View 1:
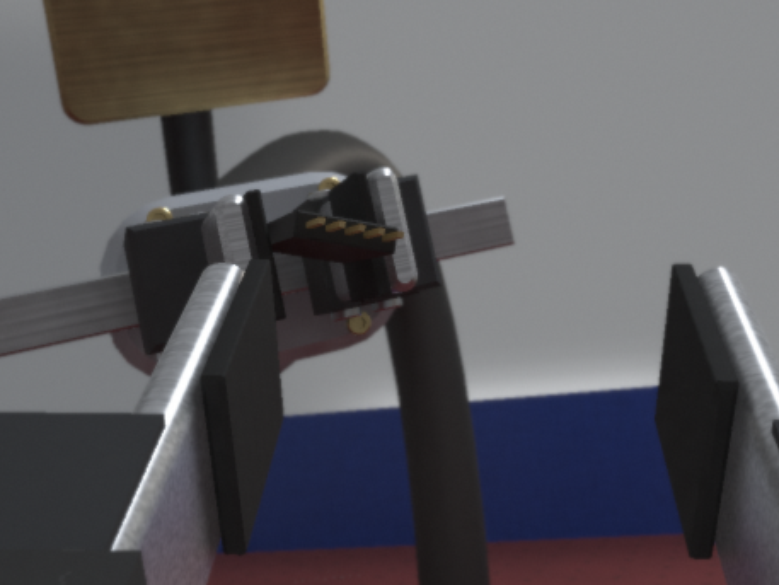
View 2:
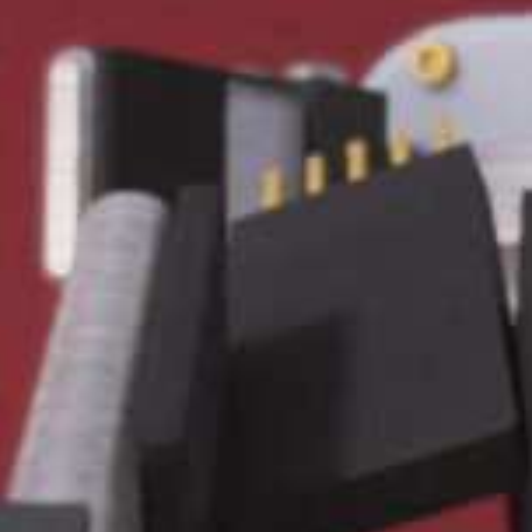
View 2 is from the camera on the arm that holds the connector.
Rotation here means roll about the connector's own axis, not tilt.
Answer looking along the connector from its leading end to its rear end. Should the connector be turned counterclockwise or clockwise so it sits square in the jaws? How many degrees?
Counterclockwise, 20°

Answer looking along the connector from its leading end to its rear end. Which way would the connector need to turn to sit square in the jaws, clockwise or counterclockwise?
Counterclockwise

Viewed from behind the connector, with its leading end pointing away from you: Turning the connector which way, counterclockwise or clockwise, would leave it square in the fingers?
Clockwise

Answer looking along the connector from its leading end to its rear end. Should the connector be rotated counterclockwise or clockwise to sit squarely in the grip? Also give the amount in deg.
Counterclockwise, 20°
